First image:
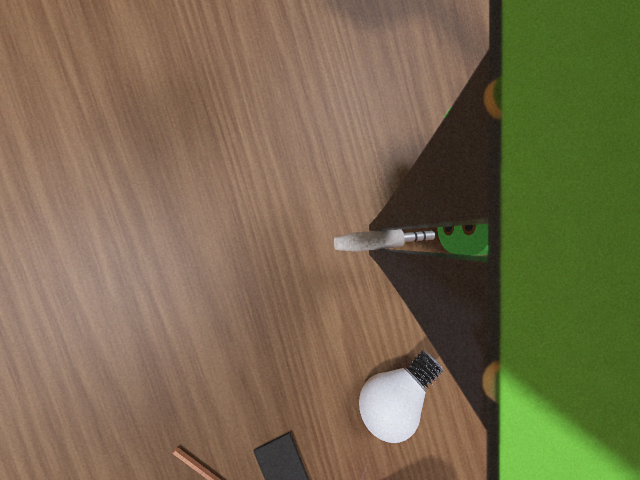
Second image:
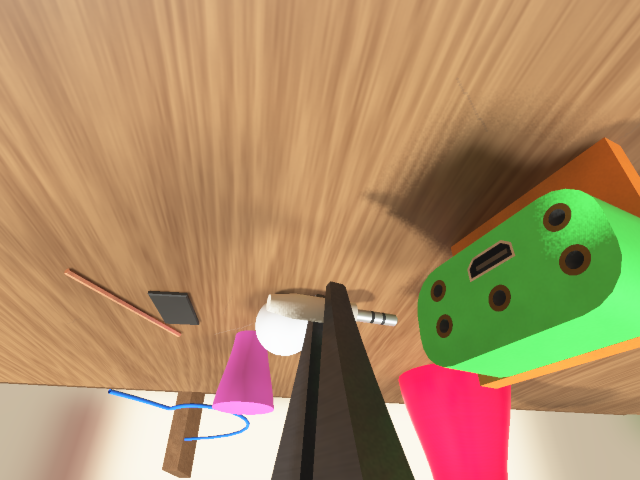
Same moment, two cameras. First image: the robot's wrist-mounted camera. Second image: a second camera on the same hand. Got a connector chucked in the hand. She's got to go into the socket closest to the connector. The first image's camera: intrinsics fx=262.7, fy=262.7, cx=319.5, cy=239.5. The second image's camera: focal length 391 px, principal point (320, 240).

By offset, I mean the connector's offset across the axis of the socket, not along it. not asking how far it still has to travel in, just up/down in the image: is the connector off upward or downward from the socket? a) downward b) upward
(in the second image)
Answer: a
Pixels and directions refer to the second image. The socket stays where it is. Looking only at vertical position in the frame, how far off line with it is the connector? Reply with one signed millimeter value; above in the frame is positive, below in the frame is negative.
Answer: -1.6 mm
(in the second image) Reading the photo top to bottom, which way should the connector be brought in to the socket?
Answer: Toward the top
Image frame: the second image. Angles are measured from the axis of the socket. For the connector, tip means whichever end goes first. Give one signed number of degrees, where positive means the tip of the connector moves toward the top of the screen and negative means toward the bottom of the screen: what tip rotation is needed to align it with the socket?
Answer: -4
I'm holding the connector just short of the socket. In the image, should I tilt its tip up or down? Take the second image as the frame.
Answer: Down
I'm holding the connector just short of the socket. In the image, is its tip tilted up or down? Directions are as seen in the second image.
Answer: Up
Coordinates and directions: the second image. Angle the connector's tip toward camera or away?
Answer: away
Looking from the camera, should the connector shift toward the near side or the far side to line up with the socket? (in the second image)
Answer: Near side
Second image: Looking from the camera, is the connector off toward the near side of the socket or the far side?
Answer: Far side
